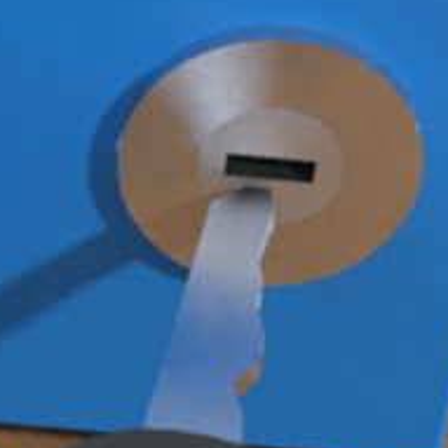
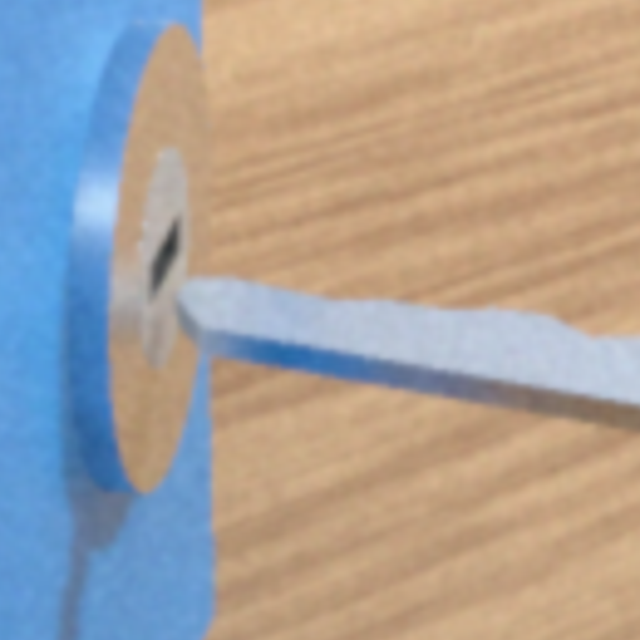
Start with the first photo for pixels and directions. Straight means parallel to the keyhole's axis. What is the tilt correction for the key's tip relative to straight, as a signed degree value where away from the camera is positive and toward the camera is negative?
-2°

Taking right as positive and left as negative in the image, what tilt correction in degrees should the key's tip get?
-11°

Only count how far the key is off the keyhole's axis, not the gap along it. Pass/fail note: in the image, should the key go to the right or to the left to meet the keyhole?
To the right

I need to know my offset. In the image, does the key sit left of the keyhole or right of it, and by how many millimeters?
Left of it, 1.3 mm

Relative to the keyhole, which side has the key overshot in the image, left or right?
Left

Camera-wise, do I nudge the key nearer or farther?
nearer

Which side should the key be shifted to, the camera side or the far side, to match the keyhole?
The camera side, 2.2 mm.

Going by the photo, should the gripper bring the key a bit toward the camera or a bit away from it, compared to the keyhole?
A bit toward the camera, 2.2 mm.

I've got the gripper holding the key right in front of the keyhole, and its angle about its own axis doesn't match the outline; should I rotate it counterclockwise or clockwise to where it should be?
Rotate it 6° clockwise.

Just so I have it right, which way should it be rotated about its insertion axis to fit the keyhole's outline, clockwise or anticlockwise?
Clockwise

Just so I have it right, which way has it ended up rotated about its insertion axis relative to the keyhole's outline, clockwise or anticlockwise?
Anticlockwise
